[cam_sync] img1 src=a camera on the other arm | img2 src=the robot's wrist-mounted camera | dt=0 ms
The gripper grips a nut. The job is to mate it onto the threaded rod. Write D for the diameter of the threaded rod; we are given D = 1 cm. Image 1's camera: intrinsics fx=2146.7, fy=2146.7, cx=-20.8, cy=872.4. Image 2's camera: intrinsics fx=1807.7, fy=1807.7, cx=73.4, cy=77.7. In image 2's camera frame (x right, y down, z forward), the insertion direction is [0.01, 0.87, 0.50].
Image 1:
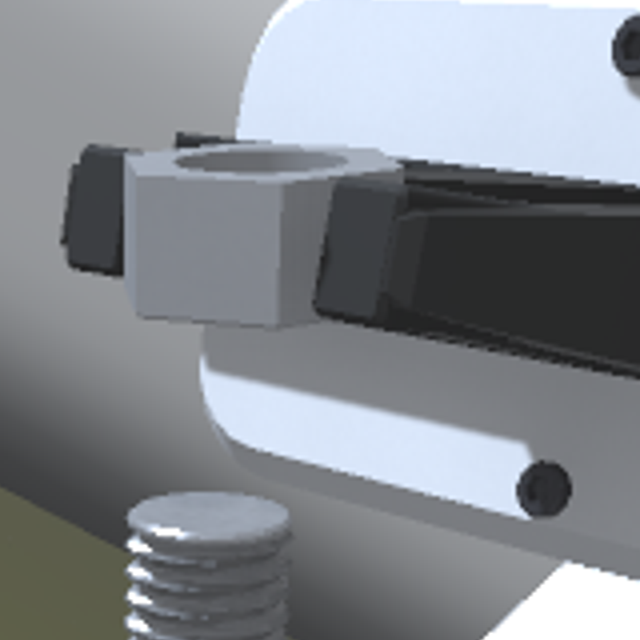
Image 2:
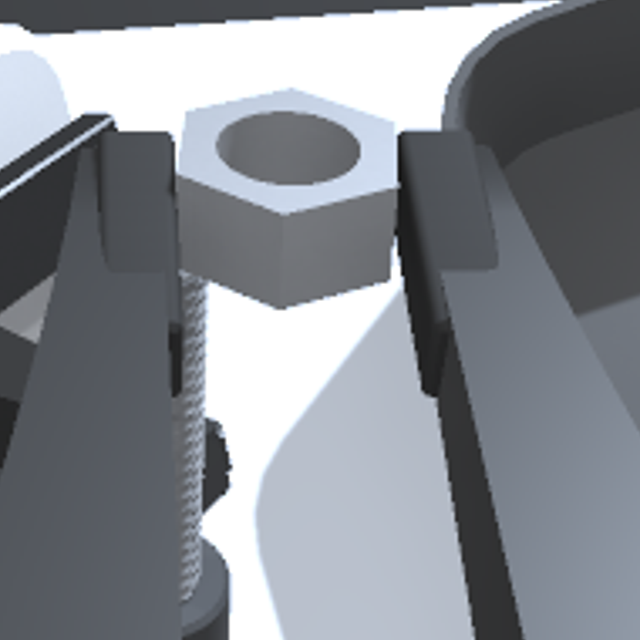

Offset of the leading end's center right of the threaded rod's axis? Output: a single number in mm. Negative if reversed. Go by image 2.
+10.6
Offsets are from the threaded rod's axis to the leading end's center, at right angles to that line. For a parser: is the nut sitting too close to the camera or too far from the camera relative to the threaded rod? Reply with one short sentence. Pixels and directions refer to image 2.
It is too close to the camera.
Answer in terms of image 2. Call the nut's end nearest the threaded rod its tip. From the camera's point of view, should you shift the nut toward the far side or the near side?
The far side
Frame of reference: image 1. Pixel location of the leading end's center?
[256, 301]
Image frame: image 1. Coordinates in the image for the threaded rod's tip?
[210, 512]
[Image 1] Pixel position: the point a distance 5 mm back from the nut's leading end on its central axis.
[258, 219]
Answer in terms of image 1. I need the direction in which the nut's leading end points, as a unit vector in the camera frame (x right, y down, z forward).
[0.02, 0.90, 0.43]
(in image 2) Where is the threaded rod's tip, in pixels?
[152, 247]
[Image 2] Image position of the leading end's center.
[283, 242]
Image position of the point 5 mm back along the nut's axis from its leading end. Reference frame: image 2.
[286, 187]
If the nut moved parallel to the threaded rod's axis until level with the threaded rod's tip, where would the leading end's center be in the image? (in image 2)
[278, 339]
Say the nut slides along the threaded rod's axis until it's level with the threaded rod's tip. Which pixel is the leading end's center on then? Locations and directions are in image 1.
[249, 448]
